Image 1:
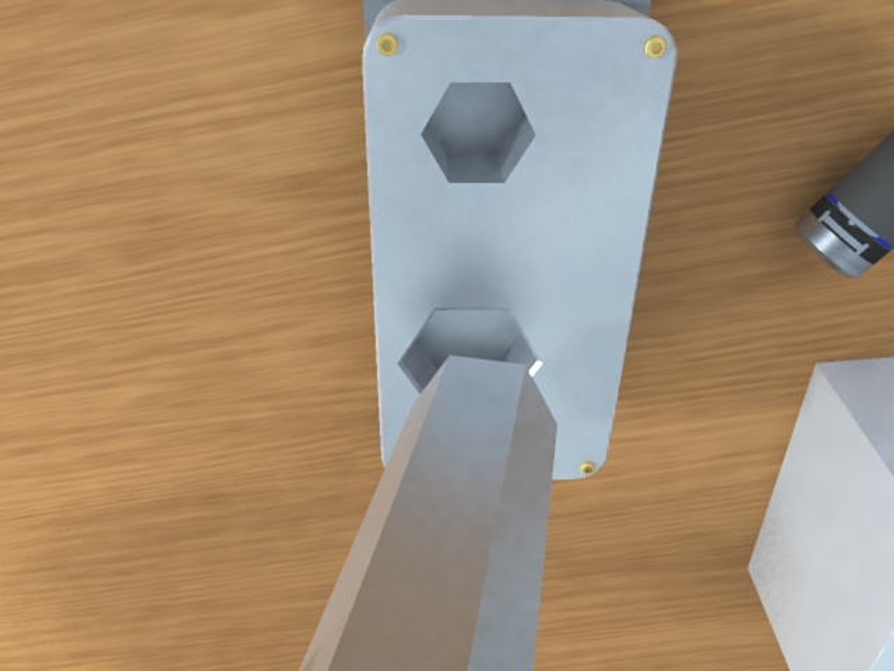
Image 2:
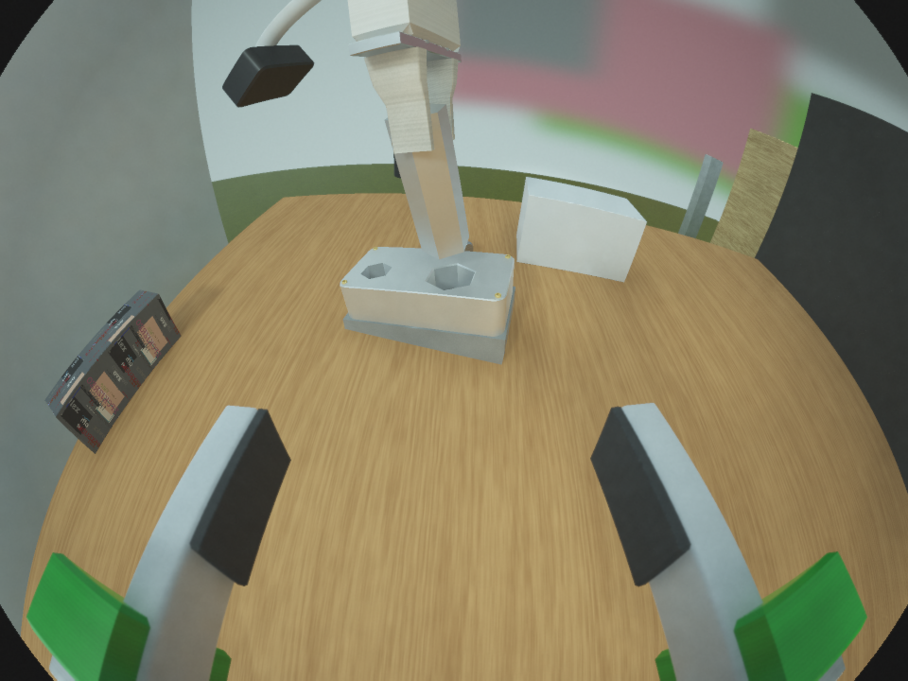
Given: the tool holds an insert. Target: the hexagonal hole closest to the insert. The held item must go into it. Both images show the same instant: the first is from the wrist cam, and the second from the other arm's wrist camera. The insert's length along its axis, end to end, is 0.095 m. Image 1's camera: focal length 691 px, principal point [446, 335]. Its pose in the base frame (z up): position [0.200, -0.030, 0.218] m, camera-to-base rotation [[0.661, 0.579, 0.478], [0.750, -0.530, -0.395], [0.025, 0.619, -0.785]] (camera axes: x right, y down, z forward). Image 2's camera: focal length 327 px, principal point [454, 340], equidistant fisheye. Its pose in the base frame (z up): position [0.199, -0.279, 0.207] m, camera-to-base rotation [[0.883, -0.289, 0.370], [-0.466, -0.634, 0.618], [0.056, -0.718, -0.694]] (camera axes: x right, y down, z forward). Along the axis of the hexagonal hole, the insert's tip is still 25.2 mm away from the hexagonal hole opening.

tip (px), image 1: [483, 414]
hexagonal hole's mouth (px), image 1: [470, 363]
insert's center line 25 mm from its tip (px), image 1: [465, 484]
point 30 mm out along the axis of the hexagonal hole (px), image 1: [477, 436]
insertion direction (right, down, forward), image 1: [-0.03, -0.53, 0.85]
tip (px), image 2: [445, 243]
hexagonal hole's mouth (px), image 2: [450, 275]
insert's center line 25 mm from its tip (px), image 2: [439, 213]
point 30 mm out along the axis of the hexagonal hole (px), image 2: [448, 238]
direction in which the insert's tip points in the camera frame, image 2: [0.16, 0.58, 0.80]
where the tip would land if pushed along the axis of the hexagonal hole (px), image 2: [448, 274]
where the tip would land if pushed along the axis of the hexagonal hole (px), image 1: [477, 355]
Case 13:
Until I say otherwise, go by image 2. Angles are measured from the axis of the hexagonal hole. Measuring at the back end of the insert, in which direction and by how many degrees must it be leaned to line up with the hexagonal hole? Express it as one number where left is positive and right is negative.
-6.5°
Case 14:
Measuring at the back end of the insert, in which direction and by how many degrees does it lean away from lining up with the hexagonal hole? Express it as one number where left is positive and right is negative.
+6.5°
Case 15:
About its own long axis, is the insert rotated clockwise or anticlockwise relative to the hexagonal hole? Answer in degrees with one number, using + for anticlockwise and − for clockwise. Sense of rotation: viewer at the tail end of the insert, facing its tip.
-0.6
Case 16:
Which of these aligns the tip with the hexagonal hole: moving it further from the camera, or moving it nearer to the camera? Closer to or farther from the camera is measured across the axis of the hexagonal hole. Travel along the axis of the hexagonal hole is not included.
nearer
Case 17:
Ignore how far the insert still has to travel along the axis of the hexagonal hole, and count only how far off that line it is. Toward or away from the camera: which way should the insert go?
Toward the camera
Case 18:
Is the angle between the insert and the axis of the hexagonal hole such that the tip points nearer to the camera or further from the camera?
further
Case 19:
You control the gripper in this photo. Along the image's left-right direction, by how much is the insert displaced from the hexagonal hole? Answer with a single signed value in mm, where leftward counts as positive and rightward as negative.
+1.9 mm
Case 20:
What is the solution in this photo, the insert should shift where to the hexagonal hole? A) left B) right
B
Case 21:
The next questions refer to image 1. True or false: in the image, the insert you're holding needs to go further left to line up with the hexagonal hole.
True
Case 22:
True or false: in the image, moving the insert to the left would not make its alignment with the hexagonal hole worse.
True
